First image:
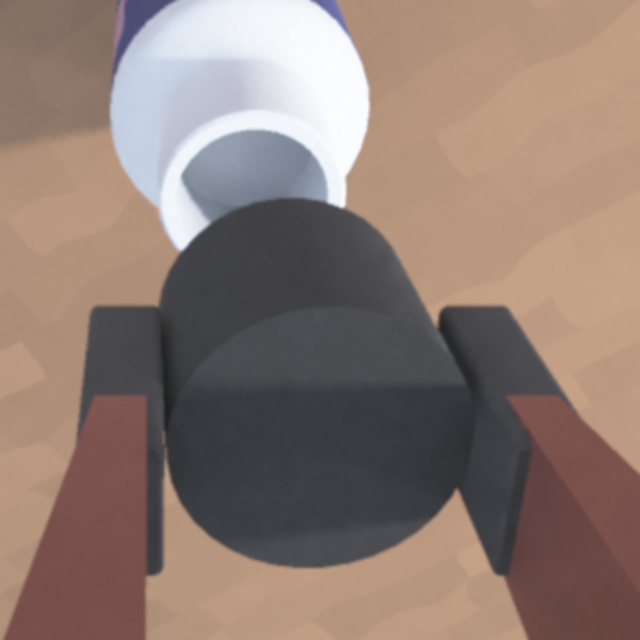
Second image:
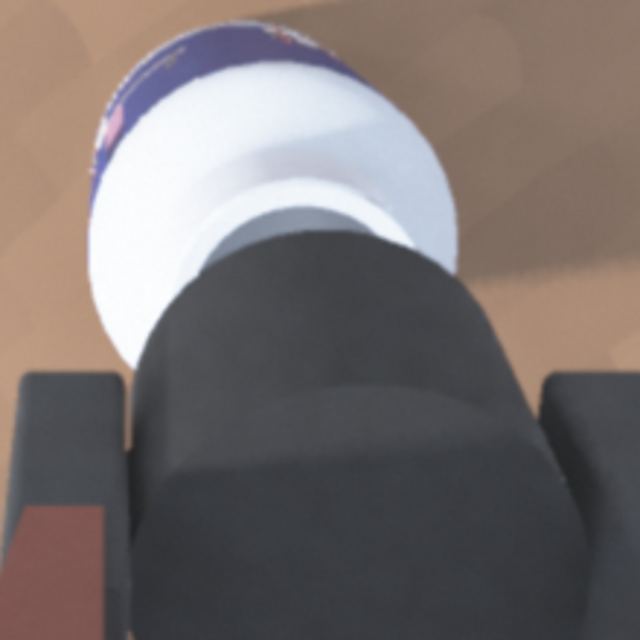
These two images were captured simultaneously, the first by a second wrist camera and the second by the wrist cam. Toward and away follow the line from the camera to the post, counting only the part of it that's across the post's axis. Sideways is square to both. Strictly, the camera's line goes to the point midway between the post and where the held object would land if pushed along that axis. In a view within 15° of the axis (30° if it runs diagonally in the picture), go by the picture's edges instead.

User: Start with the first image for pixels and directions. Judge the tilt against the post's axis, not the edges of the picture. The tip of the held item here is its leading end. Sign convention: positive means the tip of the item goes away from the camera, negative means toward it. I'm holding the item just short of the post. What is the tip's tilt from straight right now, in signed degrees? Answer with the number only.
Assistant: 7
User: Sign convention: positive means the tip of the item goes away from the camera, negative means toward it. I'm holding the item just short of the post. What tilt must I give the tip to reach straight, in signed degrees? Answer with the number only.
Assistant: -7
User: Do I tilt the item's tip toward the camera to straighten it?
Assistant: Yes.
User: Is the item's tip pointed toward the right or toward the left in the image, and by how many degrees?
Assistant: Toward the left, 3°
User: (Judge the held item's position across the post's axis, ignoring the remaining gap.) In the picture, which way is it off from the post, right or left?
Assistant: right
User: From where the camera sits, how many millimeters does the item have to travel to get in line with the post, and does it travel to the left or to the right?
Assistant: 2 mm, to the left
